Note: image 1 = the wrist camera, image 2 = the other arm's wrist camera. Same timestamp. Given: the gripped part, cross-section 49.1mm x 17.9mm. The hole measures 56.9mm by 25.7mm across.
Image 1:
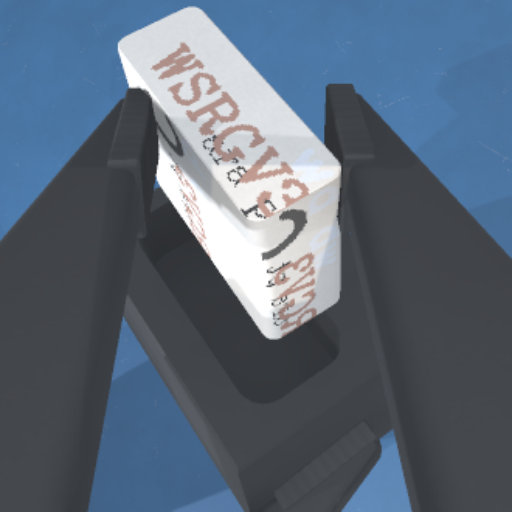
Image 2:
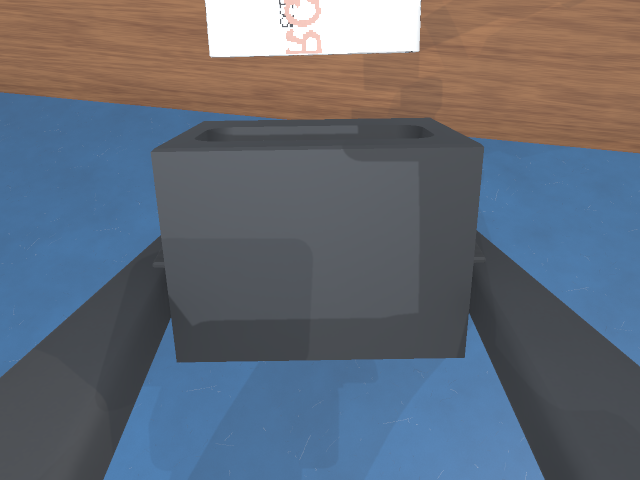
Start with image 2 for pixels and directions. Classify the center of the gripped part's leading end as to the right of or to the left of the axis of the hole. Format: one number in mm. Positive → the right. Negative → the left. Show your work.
Leading end at (314,54), hole at (314,132)
Gap along the axis ≈ 18.2 mm
Pushed straight in, it lands at (316,129)
Its miss has a component of 1.5 px to the right
Scale that way ≈ 3.94 px/mm
Offset = 1.5 / 3.94 = 0.4 mm
Answer: 0.4

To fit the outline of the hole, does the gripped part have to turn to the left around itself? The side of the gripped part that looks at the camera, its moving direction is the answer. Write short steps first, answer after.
Across its leading end, its midline runs from (215,57) to (415,52)
Matched to the hole, that would run from (215,57) to (414,52)
So it's rolled about 2° to the left
Answer: no

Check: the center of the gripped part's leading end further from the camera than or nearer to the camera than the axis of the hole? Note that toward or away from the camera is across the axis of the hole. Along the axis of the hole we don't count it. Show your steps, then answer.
Image 2: leading end at (314,54), hole at (314,132)
Image 1: leading end at (243,233), hole at (232,283)
Let g be the gap along the axis, d the offset away from image 2's camera, and s the offset to the right in image 2
s ≈ 0.4 mm
In image 2 it looks 18.6 mm out along the axis: 0.99 g + 0.13 d = 18.6
In image 1 it looks 4.3 mm across the axis (right is positive): 0.92 d + 0.39 s = 4.3
Solving: g = 18.2 mm, d = 4.5 mm
Answer: further

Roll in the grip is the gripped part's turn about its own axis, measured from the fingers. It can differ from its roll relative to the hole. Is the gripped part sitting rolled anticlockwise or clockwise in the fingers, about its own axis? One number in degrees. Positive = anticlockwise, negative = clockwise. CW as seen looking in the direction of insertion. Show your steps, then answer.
Across its leading end, its midline runs from (215,57) to (415,52)
Square in the fingers, that would run from (238,57) to (408,52)
So it's rolled about 31° anticlockwise
Answer: 31
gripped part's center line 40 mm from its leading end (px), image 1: (222,112)
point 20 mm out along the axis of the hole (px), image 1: (223,238)
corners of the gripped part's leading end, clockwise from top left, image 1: (153,176), (220,140), (345,297), (270,345)
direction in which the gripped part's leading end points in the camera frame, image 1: [0.09, 0.62, 0.78]
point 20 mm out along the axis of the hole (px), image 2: (313,46)
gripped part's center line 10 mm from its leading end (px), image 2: (313,10)
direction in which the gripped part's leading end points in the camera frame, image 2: [0.02, 0.94, 0.33]
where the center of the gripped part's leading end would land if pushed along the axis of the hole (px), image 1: (249,273)
